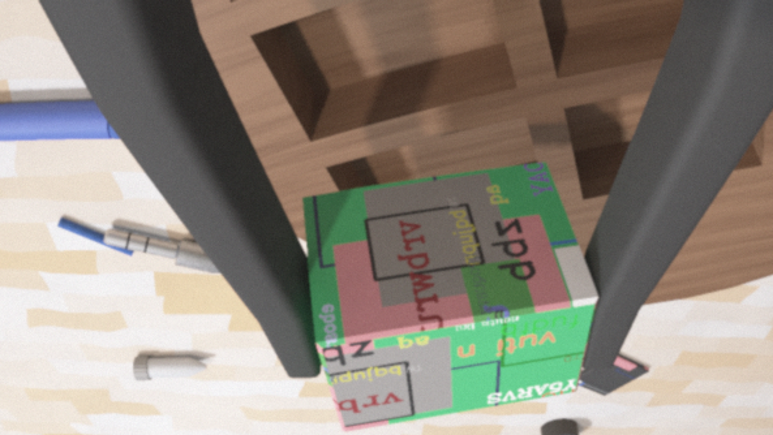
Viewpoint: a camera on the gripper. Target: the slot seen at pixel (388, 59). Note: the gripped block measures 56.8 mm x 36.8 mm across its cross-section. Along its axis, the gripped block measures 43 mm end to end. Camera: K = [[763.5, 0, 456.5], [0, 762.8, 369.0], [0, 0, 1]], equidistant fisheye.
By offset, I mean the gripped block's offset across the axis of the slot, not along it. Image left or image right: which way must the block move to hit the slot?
Image left
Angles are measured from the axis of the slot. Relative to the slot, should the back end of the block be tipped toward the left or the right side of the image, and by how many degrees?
Toward the left side, 7 degrees
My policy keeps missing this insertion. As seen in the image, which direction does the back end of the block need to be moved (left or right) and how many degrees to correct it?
Left, 7 degrees
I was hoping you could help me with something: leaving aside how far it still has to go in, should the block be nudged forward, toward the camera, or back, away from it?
forward
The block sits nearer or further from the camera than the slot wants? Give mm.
Further, 24 mm.
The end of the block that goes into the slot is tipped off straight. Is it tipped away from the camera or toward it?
away
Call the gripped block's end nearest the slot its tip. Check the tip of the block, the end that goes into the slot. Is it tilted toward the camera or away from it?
Away from it
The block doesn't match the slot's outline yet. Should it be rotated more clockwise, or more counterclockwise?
It should be rotated more counterclockwise.
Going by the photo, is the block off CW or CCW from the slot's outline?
It's off 15° CW.
